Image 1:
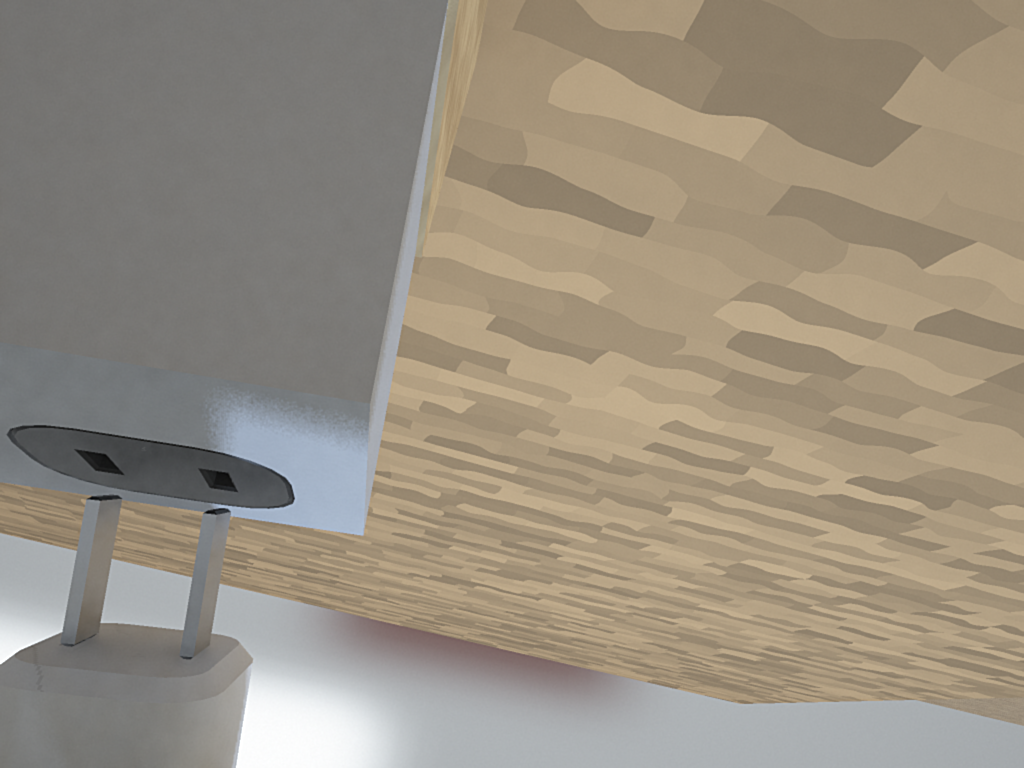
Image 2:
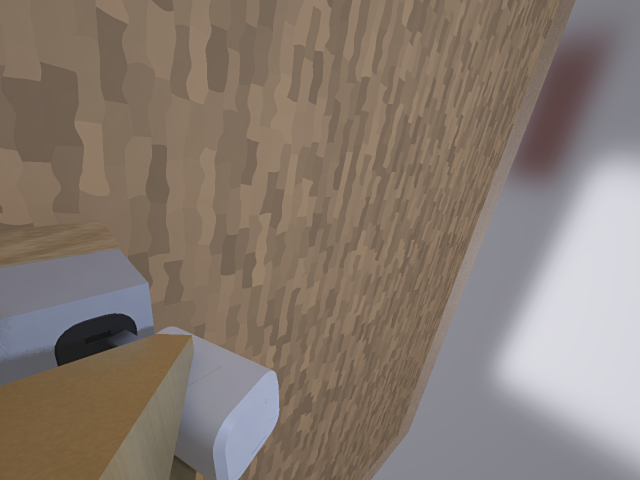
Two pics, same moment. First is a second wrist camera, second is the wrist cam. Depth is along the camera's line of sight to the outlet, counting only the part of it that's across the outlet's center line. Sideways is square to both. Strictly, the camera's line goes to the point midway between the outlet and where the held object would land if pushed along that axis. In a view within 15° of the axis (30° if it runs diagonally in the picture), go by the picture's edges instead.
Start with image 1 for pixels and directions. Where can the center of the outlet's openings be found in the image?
(160, 471)
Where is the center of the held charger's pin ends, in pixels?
(162, 502)
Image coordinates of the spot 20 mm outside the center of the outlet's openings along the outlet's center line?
(104, 661)
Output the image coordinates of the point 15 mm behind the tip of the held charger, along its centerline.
(139, 635)
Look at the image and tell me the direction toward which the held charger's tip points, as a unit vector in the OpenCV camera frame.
[0.12, -0.99, 0.11]
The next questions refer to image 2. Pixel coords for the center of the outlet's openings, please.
(101, 352)
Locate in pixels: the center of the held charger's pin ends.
(119, 350)
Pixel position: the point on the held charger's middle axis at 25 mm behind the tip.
(164, 375)
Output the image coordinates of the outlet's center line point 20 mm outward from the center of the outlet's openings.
(115, 385)
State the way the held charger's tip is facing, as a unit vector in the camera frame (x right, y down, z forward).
[-0.89, -0.18, 0.42]
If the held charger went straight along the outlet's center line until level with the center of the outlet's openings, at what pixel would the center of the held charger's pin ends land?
(118, 346)
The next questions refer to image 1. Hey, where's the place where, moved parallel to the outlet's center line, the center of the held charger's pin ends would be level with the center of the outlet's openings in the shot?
(167, 483)
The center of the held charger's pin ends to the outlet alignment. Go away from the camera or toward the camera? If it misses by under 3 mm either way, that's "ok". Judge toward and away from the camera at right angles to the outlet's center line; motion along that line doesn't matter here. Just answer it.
Toward
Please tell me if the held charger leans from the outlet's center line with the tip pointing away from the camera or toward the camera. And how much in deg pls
16 degrees toward
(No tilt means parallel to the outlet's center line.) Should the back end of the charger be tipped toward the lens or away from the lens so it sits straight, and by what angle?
Toward the lens, 16°
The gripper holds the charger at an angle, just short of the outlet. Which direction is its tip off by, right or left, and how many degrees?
Left, 6 degrees
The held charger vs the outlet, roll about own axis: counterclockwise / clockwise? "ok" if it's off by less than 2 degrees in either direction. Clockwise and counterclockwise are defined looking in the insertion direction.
Counterclockwise
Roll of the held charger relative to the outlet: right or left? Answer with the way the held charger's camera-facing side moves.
Left
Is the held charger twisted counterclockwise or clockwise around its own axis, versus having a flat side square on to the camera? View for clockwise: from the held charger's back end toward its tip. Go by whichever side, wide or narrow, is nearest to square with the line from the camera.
Counterclockwise
